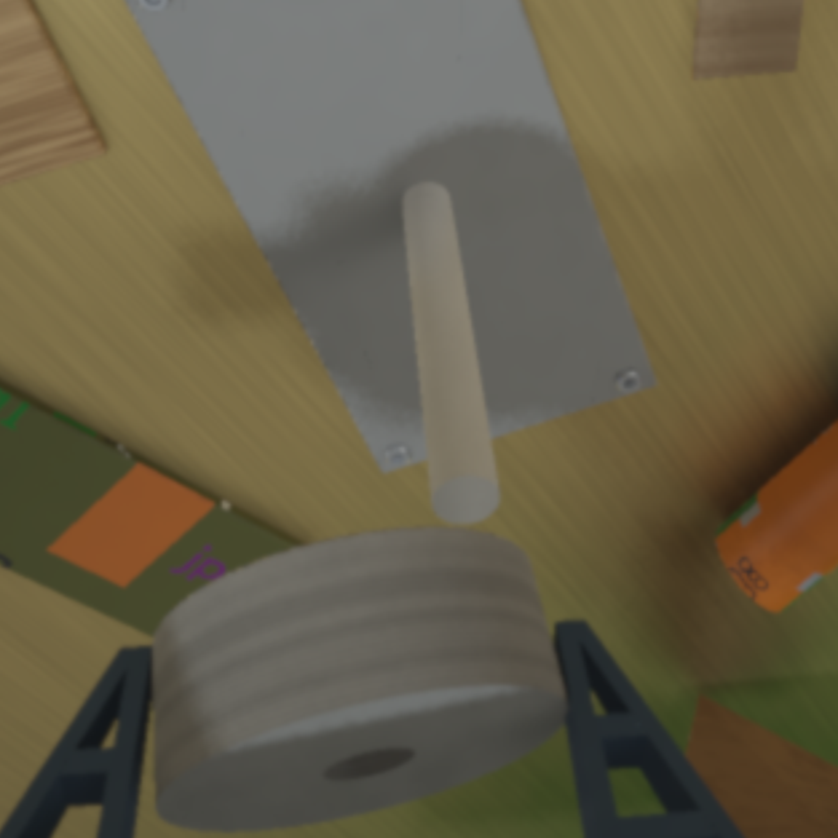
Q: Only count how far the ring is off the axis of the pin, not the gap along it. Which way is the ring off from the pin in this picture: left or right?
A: left
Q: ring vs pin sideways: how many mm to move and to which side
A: 15.6 mm, right
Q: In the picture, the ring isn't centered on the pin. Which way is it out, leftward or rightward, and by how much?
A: Leftward, 15.6 mm
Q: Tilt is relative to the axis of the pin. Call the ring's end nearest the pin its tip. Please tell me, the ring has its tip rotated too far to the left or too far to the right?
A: Too far to the left.
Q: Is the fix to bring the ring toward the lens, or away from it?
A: Away from the lens, 7.3 mm.
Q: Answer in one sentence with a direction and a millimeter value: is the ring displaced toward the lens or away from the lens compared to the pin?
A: It is displaced 7.3 mm toward the lens.
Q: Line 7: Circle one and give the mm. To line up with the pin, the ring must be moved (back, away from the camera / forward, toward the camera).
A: Back, away from the camera, 7.3 mm
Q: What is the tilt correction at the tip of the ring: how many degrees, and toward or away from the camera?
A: 17° away from the camera
